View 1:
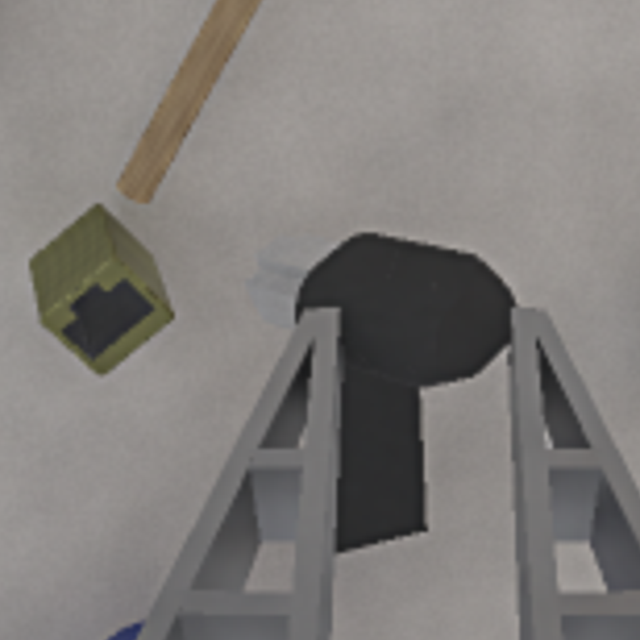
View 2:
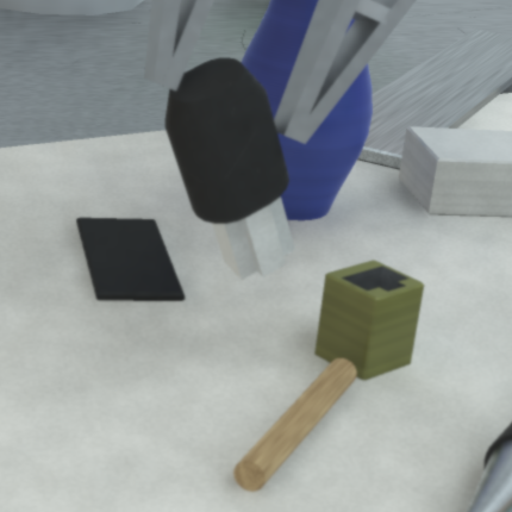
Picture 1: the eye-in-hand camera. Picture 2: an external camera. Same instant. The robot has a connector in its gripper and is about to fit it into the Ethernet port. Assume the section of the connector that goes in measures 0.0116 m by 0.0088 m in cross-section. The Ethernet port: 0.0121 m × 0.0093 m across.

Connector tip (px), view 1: [282, 277]
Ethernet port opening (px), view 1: [108, 319]
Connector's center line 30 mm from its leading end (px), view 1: [423, 314]
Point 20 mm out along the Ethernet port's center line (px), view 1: [130, 398]
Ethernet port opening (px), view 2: [375, 278]
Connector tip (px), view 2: [260, 257]
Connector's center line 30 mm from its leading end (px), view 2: [220, 126]
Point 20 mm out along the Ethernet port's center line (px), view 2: [390, 179]
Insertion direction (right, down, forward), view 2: [-0.10, 0.90, 0.43]
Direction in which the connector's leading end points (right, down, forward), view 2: [0.23, 0.70, 0.68]
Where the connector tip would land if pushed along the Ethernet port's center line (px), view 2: [256, 285]
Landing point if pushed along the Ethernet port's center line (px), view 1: [272, 257]

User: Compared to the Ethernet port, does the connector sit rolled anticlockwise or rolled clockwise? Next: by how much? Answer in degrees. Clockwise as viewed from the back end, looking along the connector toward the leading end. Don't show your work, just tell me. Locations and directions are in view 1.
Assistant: Clockwise, 14°

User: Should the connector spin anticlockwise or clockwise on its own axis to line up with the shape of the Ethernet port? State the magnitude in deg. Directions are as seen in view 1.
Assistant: Anticlockwise, 14°

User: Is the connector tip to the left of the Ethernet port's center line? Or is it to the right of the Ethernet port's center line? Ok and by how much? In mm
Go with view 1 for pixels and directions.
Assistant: Right, 24.7 mm

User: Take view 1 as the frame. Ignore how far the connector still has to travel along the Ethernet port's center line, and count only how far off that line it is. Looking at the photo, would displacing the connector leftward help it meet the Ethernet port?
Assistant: Yes

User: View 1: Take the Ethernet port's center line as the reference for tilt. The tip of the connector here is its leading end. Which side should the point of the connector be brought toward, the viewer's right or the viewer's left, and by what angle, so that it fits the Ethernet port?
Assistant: The viewer's right, 25°

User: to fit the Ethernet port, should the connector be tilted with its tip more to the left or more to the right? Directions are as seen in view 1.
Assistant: right

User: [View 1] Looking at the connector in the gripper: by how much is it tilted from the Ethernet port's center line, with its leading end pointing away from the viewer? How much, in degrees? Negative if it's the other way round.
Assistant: 10

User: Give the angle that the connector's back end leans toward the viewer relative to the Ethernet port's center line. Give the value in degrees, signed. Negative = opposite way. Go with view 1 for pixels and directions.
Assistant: 10
